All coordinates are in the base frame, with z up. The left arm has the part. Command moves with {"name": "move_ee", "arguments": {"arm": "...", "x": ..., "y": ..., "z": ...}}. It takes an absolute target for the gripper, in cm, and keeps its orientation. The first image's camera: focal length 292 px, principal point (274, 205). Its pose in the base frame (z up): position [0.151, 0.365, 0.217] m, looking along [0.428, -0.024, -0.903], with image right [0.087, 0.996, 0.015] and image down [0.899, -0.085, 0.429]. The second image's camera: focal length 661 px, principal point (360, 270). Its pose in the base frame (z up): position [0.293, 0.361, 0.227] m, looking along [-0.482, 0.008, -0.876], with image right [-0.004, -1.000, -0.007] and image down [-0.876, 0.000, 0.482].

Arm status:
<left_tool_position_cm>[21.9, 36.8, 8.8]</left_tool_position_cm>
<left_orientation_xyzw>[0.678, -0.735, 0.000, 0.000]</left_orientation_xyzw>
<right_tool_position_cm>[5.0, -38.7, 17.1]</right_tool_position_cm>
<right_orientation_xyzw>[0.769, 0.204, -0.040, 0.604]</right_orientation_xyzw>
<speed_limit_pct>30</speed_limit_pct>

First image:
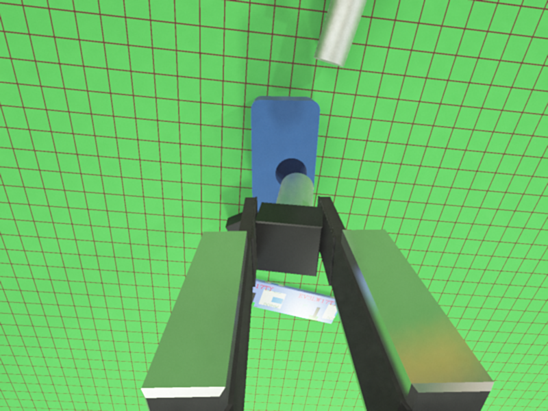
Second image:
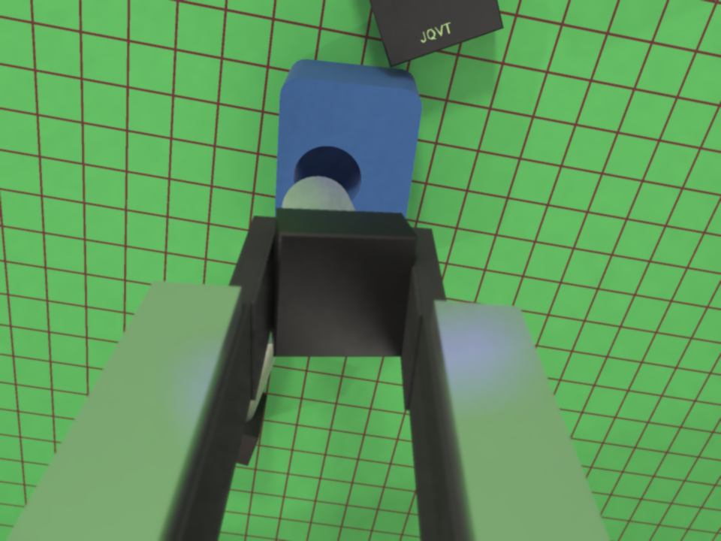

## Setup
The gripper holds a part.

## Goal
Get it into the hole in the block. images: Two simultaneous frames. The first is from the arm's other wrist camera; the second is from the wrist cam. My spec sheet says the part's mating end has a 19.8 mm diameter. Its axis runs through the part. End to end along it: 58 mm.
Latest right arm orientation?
[0.769, 0.204, -0.040, 0.604]

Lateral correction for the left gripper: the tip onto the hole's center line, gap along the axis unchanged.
{"name": "move_ee", "arguments": {"arm": "left", "x": 21.9, "y": 36.6, "z": 8.8}}

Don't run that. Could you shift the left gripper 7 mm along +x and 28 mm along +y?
{"name": "move_ee", "arguments": {"arm": "left", "x": 22.6, "y": 39.6, "z": 8.8}}
